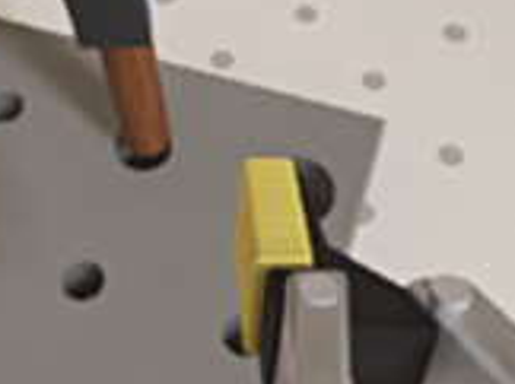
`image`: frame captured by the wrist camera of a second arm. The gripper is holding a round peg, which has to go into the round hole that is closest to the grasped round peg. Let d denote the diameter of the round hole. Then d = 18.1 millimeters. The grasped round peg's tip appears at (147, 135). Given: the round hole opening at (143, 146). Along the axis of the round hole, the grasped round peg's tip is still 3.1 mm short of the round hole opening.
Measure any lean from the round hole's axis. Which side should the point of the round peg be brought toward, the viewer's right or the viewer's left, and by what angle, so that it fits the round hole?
The viewer's left, 4.4°

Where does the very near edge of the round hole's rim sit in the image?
(145, 171)

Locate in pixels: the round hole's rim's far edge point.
(141, 123)

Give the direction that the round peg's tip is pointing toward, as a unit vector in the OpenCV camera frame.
[0.12, 0.54, 0.84]

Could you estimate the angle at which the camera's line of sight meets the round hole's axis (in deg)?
33.6

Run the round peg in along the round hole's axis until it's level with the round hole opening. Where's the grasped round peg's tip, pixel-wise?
(147, 141)
